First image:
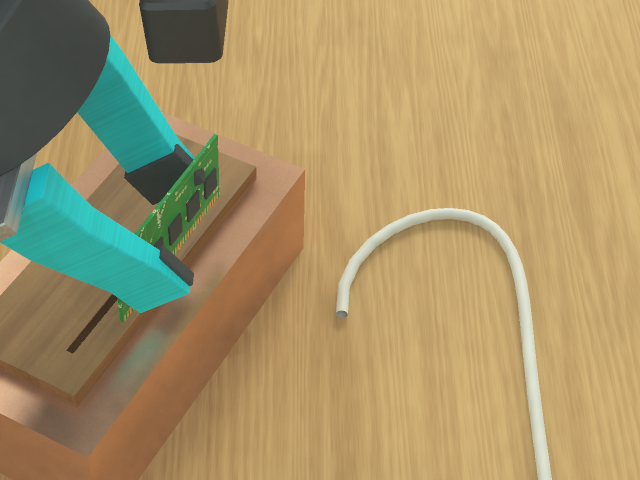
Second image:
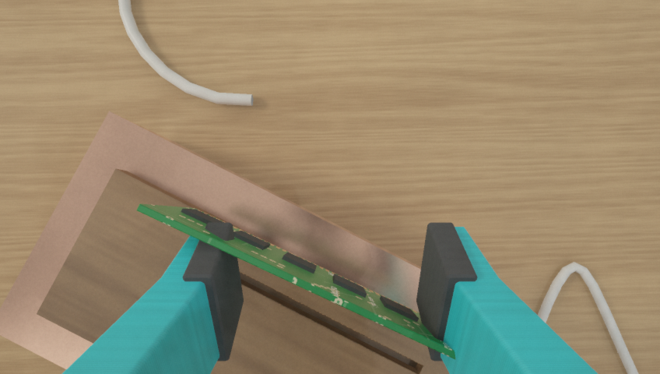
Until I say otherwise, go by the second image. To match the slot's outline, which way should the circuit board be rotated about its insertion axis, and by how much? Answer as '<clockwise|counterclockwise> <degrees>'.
clockwise 2.2

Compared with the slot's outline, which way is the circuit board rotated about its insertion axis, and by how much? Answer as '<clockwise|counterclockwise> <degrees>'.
counterclockwise 2.2

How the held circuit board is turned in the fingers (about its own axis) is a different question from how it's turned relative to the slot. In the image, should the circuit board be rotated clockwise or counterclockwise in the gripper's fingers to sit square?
counterclockwise

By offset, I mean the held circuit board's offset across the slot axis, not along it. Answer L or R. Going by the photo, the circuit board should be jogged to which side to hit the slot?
R

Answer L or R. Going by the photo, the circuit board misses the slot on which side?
L

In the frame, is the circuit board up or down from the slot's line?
It's up from the line in the frame.

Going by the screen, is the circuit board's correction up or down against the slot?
The correction is down on the screen.

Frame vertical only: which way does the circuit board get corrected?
Toward the bottom
